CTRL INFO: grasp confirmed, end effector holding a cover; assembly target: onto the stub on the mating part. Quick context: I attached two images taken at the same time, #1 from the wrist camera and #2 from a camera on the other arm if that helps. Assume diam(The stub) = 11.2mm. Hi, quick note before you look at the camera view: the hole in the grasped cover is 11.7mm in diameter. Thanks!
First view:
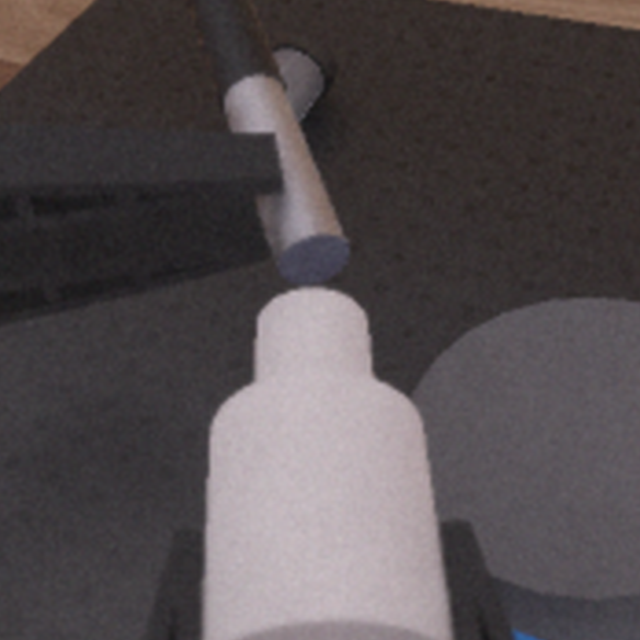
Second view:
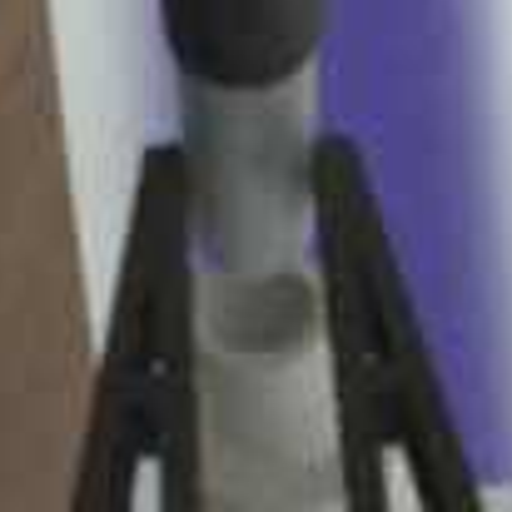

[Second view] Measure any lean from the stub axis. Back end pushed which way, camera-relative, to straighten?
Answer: Away from the camera.

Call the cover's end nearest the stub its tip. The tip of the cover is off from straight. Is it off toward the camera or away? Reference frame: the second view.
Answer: away

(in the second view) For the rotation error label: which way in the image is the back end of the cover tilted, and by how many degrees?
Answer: Right, 8°

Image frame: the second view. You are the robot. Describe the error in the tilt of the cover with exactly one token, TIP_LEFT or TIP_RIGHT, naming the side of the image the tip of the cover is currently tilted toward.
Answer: TIP_LEFT

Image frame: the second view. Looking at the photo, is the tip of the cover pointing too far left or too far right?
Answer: It's pointing too far left.

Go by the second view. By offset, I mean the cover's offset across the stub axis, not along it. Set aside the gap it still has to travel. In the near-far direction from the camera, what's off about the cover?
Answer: It's too near the camera.
